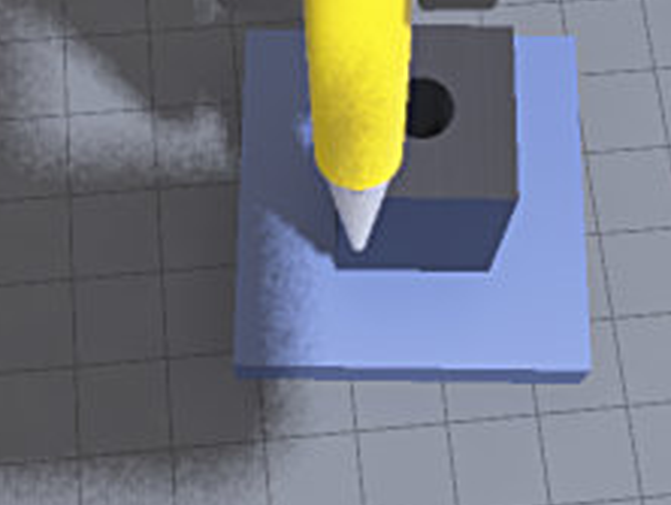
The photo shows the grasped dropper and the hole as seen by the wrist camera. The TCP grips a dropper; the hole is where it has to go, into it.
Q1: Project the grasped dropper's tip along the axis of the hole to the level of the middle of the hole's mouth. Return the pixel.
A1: x=357, y=252

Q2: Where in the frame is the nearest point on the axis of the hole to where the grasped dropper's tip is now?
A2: x=422, y=97

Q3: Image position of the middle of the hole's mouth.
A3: x=420, y=107

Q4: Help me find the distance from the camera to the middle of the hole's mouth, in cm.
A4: 22.3 cm

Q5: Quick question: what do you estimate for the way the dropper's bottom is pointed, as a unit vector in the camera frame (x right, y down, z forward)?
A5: [0.00, 0.37, 0.93]

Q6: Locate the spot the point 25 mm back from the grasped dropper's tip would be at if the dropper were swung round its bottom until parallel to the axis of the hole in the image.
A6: x=364, y=184

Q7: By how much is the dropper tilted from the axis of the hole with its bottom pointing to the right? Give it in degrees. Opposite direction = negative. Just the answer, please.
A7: 2

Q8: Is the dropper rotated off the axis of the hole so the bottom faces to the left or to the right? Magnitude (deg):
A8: 2° right

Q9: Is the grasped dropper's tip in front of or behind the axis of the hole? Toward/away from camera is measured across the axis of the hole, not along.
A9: in front

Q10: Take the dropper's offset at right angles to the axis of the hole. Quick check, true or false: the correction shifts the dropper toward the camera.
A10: False

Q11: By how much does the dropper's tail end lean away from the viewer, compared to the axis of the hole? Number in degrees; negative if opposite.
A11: 1

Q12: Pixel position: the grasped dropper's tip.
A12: x=358, y=243

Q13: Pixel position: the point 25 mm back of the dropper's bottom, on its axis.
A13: x=358, y=180
